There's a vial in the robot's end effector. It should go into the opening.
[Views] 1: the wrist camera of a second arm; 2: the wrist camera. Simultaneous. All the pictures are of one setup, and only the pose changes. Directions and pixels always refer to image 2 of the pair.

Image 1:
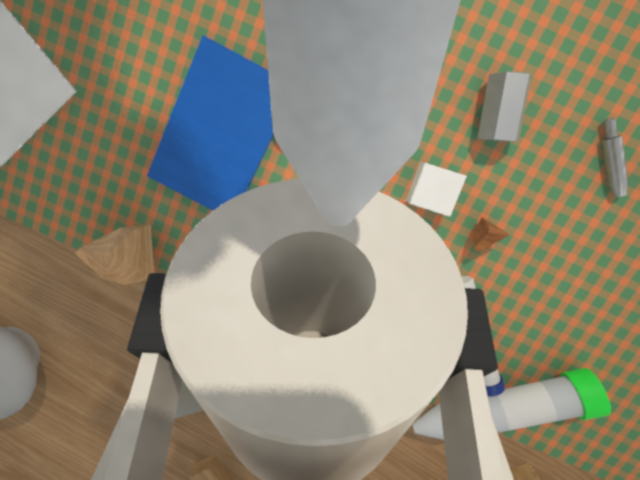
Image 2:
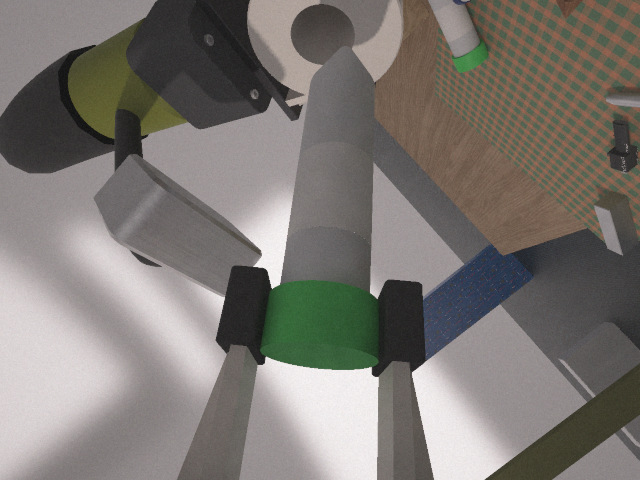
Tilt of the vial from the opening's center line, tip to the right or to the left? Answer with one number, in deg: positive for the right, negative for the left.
0.0
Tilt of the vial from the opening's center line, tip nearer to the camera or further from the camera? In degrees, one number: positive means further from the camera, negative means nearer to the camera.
0.0
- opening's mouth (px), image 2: [322, 36]
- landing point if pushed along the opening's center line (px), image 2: [346, 36]
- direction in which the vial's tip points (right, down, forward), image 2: [0.10, -0.86, 0.49]

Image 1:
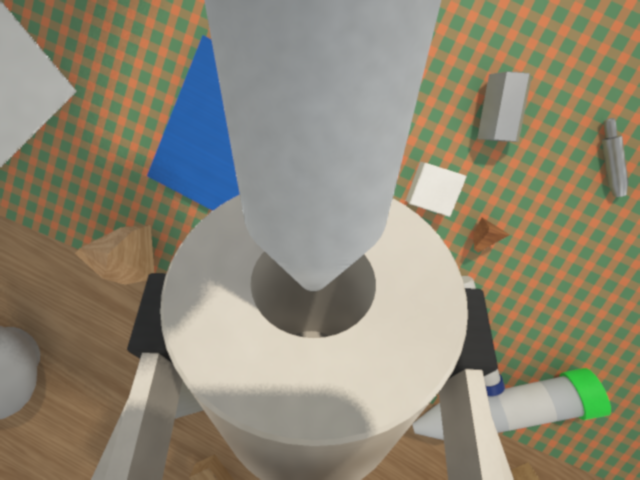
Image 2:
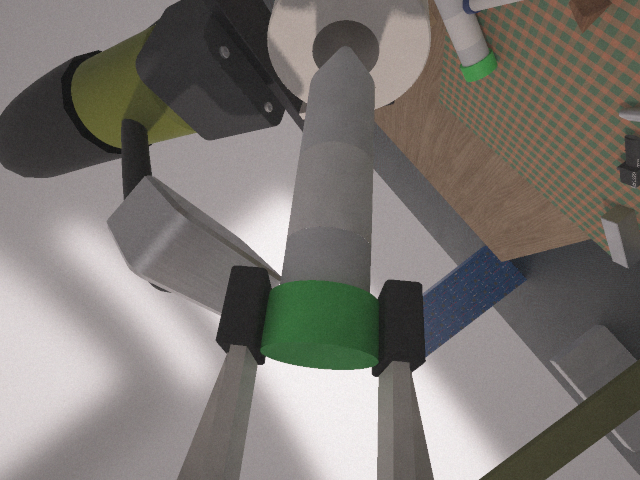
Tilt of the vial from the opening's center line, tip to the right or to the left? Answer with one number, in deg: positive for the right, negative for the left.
0.0
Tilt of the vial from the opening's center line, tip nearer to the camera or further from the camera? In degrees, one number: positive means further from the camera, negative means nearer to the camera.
0.0
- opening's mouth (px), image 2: [345, 52]
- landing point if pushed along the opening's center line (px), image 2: [345, 52]
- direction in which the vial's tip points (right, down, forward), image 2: [0.10, -0.86, 0.49]

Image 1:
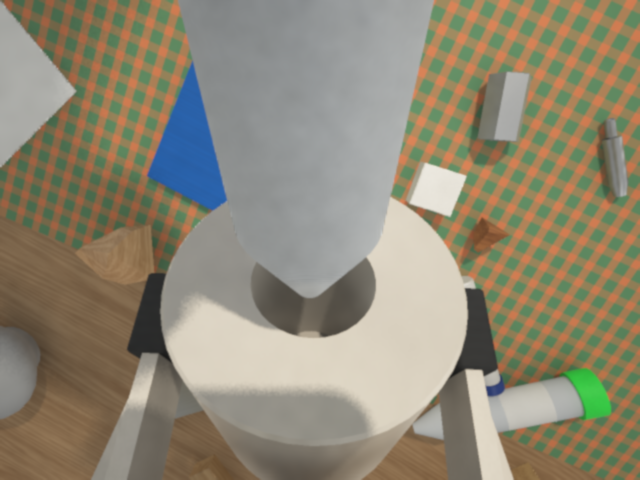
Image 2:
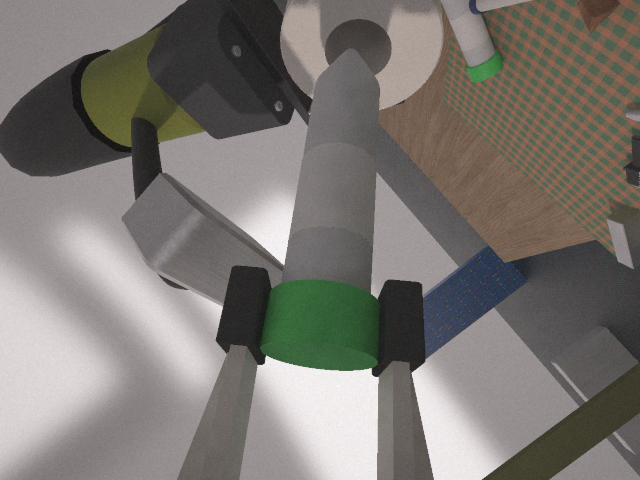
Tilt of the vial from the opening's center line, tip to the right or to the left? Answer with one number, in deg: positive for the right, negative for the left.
1.0
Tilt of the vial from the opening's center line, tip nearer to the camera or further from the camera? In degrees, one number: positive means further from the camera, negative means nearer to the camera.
0.4
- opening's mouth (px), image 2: [357, 51]
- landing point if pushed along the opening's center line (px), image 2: [351, 52]
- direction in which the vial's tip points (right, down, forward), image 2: [0.12, -0.86, 0.50]

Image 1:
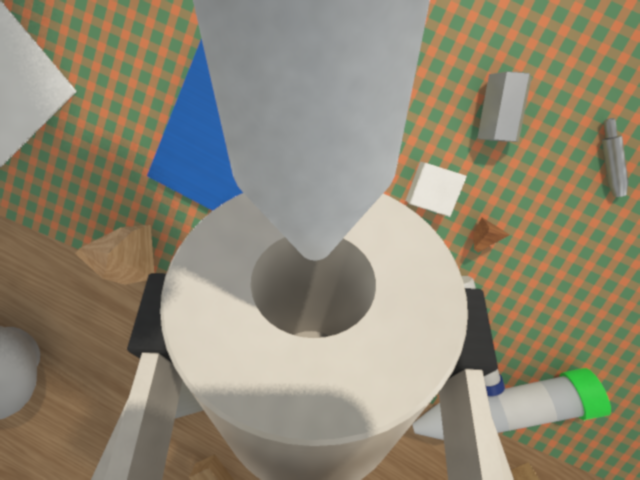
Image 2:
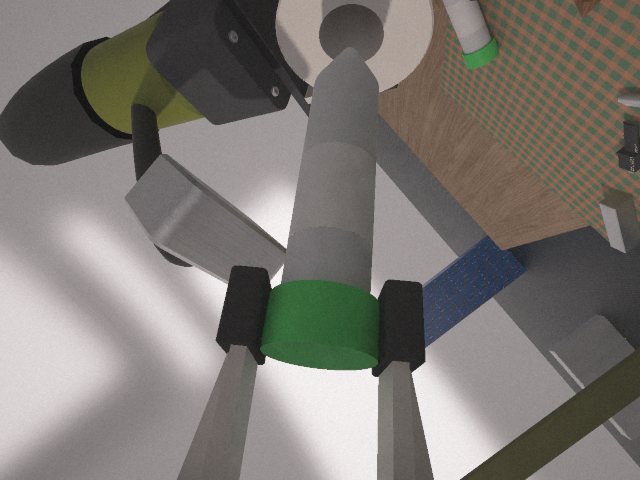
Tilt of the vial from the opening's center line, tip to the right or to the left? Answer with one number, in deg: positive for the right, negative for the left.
0.9
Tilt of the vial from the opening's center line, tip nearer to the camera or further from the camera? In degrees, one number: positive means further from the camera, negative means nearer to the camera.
1.4
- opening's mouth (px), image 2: [351, 36]
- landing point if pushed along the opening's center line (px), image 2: [351, 36]
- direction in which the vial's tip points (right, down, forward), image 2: [0.11, -0.86, 0.49]

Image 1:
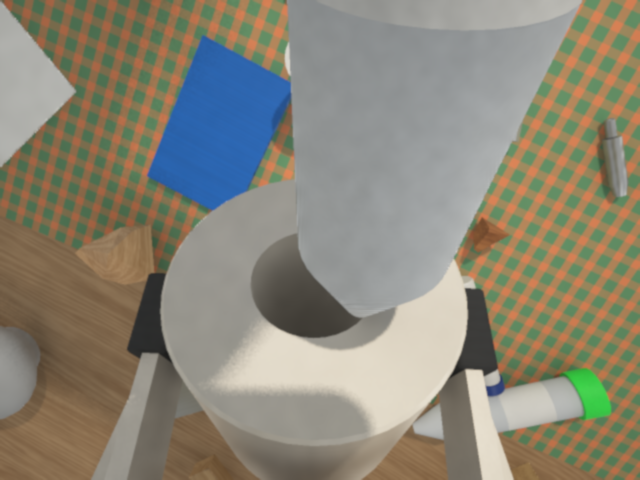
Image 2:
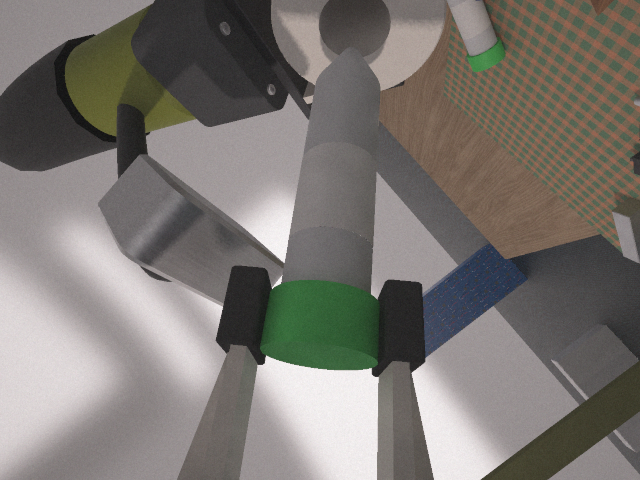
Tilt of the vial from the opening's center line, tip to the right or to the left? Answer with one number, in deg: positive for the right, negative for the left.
1.2
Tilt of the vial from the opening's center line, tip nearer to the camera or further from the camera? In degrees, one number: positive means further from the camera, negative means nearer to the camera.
0.1
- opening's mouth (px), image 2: [354, 26]
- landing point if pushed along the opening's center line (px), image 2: [351, 53]
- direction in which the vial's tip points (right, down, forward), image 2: [0.12, -0.86, 0.49]
